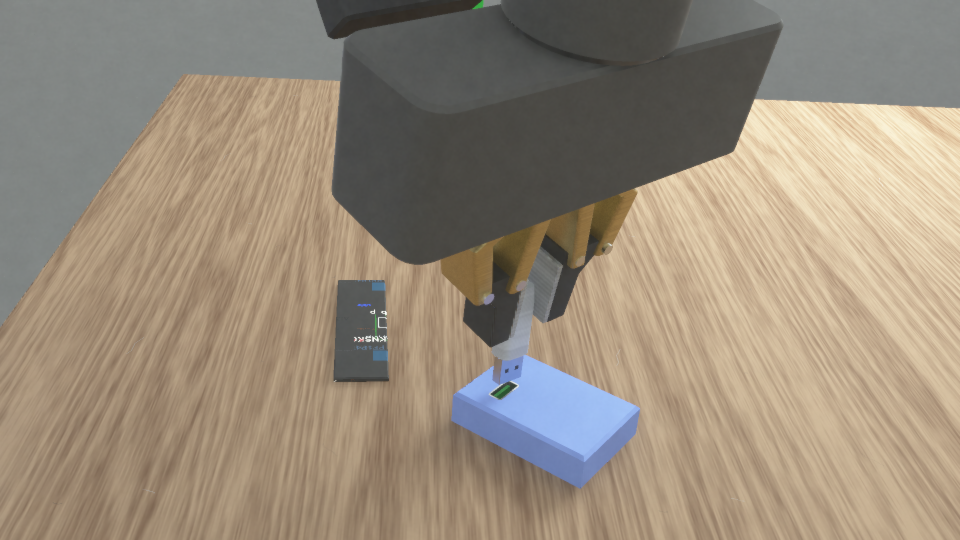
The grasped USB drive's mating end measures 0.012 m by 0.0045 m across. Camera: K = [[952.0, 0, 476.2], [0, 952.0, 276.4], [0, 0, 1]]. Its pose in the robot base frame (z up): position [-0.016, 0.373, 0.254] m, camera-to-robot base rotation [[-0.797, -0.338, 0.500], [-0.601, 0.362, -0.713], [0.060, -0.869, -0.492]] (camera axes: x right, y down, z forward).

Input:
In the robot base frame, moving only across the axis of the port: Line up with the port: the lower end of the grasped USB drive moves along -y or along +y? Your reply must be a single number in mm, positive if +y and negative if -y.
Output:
+1
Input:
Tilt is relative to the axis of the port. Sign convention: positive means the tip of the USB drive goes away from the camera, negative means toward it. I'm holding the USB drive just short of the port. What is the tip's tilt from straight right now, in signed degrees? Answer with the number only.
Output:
-5
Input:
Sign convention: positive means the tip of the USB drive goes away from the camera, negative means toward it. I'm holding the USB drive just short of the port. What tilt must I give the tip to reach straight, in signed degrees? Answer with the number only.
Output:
5
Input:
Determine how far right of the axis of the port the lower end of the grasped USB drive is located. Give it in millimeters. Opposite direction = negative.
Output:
+1
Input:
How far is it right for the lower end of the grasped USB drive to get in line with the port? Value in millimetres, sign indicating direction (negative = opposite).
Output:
-1
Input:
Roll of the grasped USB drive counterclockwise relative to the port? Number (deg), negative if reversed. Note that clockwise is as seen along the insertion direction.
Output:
-13
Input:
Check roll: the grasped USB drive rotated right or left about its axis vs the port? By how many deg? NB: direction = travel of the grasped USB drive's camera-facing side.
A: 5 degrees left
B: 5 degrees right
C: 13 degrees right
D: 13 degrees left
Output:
D
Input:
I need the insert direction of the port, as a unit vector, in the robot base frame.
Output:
[0.00, 0.00, -1.00]
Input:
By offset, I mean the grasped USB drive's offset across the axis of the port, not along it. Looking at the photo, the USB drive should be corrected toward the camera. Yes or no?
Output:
Yes
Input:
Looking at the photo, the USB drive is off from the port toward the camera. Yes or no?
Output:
No
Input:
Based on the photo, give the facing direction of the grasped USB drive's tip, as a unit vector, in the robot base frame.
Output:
[-0.02, 0.08, -1.00]
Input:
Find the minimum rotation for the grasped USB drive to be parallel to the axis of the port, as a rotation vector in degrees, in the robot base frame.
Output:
[-5, -1, 0]
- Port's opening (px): (504, 389)
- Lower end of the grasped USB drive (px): (506, 378)
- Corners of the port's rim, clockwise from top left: (489, 394), (507, 380), (518, 385), (500, 399)
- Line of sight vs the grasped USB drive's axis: 59 degrees
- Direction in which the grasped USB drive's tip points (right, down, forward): [-0.09, 0.90, 0.42]
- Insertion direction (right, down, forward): [-0.06, 0.87, 0.49]
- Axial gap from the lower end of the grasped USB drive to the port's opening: 5 mm
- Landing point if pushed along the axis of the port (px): (505, 388)
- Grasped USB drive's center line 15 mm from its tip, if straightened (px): (509, 347)
